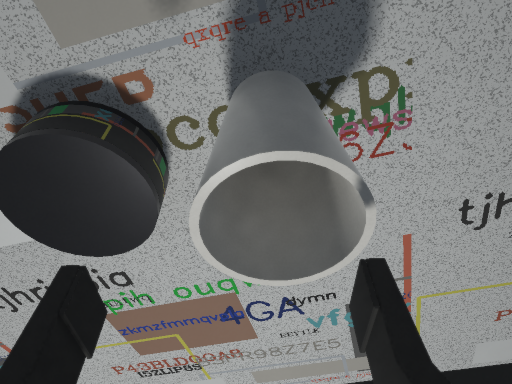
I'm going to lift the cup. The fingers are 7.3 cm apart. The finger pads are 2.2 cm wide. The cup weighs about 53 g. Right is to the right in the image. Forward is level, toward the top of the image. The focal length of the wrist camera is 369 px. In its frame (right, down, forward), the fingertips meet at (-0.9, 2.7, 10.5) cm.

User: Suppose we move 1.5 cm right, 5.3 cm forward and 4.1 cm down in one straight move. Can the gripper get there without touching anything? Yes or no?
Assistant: Yes

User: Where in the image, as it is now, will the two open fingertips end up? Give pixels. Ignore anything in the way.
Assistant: (146, 54) and (404, 47)
